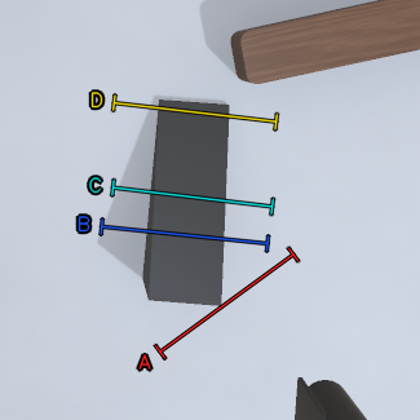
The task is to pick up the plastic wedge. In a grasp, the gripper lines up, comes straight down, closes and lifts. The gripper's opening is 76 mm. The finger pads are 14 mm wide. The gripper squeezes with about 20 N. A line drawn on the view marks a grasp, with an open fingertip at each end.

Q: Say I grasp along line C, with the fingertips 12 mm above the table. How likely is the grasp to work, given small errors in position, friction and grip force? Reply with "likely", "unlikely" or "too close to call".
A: likely
